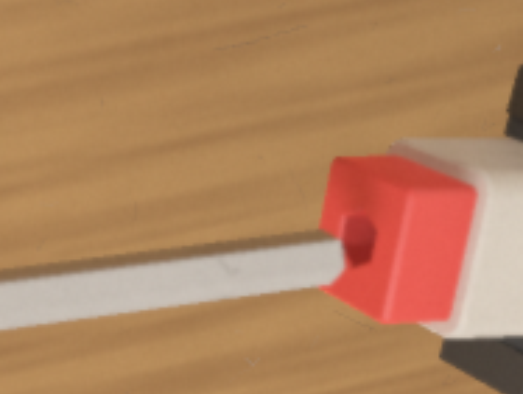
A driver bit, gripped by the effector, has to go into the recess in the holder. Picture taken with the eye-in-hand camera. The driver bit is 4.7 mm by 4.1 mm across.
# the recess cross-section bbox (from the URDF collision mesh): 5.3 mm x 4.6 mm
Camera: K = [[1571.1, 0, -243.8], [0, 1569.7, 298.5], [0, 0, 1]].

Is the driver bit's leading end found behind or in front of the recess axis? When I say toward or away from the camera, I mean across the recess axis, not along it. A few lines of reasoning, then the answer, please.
Tip at [329, 256], recess at [356, 238]
Gap along the axis ≈ 5.4 mm
Pushed straight in, it lands at [383, 254]
Its miss has a component of 27.3 px toward the viewer
Scale that way ≈ 7.43 px/mm
Offset = 27.3 / 7.43 = 3.7 mm
So: In front

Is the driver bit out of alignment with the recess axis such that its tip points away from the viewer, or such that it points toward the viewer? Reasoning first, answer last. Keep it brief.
Tip at [329, 256]
20 mm back along its center line: [124, 283]
If it were straight, that would be at [118, 262]
The difference has a component of 5.3 px toward the viewer
At about 6.08 px/mm, that's 5.3 / 6.08 = 0.9 mm
Its rear end leans asin(0.9 / 20) = 3° that way, so its tip points away from the viewer
So: Away

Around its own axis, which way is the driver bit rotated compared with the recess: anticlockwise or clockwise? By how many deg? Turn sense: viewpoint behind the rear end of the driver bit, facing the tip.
24° anticlockwise

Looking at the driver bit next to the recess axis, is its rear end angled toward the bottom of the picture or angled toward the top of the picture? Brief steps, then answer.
Tip at [329, 256]
20 mm back along its center line: [124, 283]
If it were straight, that would be at [118, 262]
The difference has a component of 20.9 px toward the bottom of the picture
At about 12.28 px/mm, that's 20.9 / 12.28 = 1.7 mm
Its rear end leans asin(1.7 / 20) = 5° that way, so its tip points toward the top of the picture
So: Down
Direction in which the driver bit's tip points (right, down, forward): [0.94, -0.12, 0.31]
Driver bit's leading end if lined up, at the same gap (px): [303, 239]
